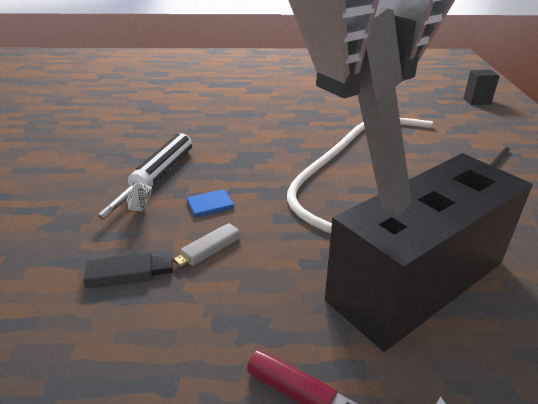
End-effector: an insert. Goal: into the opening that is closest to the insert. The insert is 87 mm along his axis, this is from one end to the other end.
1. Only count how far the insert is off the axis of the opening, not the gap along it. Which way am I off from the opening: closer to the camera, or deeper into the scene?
Closer to the camera.
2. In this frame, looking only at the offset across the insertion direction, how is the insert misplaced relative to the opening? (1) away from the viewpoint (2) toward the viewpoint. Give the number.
2
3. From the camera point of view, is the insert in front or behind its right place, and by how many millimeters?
In front, 4.4 mm
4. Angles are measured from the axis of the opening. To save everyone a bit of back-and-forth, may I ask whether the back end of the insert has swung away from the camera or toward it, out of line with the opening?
Toward
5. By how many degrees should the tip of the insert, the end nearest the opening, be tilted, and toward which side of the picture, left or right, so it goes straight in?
14° to the left
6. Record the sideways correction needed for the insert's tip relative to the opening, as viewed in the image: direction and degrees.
Left, 14°
